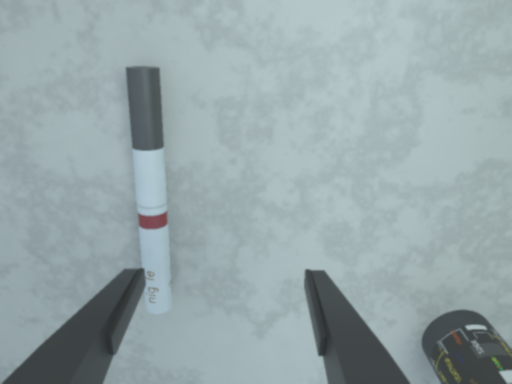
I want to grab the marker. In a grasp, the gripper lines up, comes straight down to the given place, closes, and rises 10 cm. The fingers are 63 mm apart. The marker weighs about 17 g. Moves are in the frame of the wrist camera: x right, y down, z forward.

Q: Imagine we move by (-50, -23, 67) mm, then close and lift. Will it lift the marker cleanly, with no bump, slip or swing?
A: Yes

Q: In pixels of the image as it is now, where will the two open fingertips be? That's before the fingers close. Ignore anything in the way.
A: (89, 211) and (201, 212)
